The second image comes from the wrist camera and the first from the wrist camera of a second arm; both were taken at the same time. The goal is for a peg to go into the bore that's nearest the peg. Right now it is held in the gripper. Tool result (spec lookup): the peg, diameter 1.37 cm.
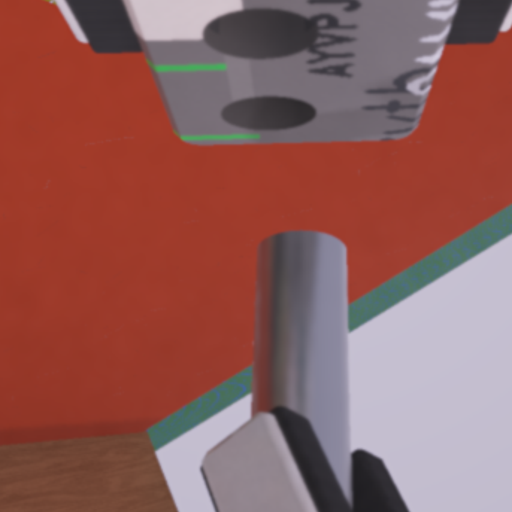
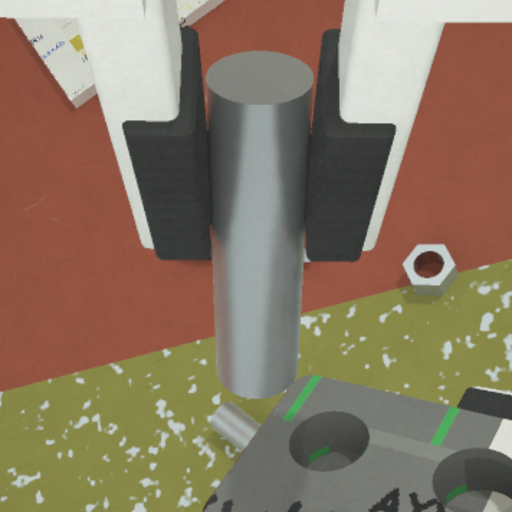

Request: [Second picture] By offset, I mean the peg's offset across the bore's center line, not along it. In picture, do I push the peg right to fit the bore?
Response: Yes

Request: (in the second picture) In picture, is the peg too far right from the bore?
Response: No

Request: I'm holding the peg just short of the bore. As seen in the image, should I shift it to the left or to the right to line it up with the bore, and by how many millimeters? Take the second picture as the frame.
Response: To the right, 8.8 mm

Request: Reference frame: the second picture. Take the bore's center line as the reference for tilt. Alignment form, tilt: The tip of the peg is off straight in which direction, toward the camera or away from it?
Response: The tip is off straight by 8° away from the camera.

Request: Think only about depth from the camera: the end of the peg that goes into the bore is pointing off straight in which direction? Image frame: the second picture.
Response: Away from the camera

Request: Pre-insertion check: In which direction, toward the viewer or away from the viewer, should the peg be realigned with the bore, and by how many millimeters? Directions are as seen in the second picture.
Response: Toward the viewer, 1.4 mm

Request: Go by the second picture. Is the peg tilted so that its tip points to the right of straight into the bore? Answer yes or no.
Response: no
